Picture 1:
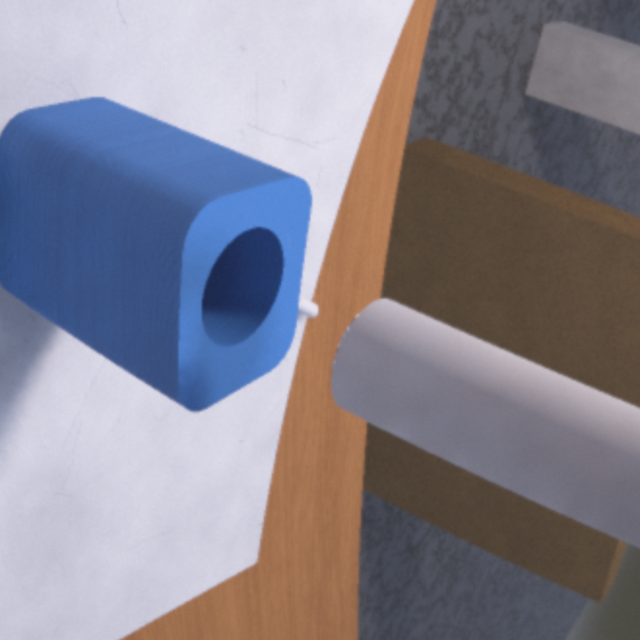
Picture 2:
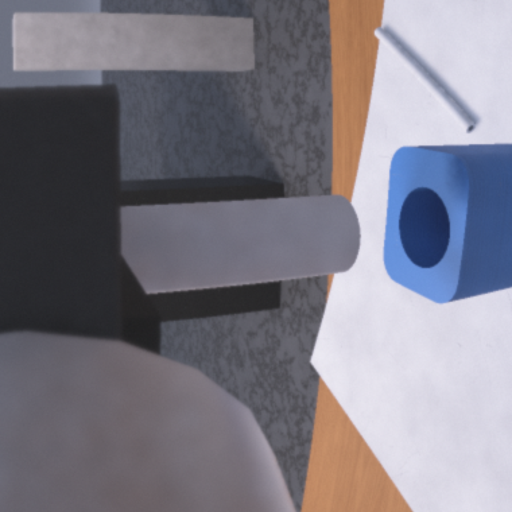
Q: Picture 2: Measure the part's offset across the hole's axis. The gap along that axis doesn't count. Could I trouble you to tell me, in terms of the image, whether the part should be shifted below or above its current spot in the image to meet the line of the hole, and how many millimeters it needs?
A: Below, 1 mm
